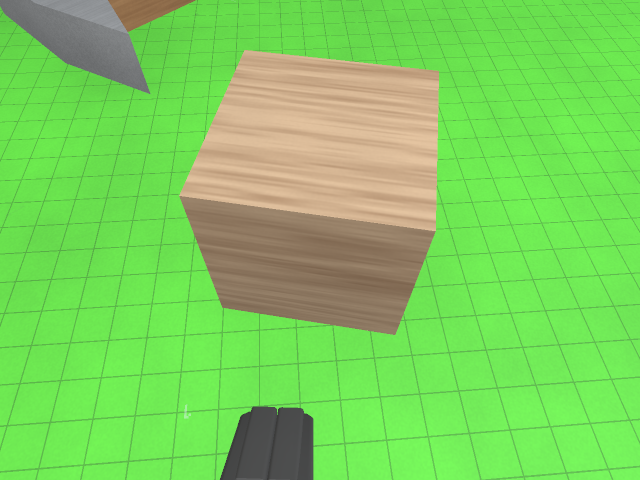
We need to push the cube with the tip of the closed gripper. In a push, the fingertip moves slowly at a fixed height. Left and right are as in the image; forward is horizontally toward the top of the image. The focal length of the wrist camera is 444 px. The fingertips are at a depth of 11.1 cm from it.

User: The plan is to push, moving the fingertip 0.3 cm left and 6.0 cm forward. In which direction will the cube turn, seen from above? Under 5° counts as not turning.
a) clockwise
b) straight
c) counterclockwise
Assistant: a

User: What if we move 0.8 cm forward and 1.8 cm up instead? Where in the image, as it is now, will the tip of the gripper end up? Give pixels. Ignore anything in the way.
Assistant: [274, 364]

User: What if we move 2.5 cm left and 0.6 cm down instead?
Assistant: [185, 422]

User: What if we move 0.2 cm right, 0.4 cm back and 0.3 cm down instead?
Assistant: [287, 435]

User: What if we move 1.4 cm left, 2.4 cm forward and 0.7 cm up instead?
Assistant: [228, 316]
